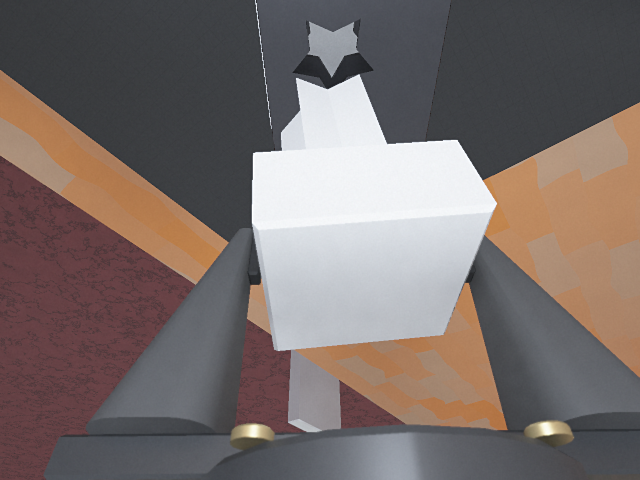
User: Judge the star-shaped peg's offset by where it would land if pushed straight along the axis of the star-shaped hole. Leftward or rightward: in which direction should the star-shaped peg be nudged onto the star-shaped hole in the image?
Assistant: Rightward
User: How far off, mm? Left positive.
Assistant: 3 mm
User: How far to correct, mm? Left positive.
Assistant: -3 mm
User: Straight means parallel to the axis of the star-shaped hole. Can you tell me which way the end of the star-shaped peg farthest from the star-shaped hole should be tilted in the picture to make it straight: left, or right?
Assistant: Left
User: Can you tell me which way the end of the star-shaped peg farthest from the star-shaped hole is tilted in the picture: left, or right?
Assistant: Right
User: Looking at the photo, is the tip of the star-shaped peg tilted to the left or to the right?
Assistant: To the left.
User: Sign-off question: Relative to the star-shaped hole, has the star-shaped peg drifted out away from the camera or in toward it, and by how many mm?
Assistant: Out away from the camera, 3 mm
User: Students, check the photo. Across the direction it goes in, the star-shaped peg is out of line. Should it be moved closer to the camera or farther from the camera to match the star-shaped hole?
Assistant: Closer
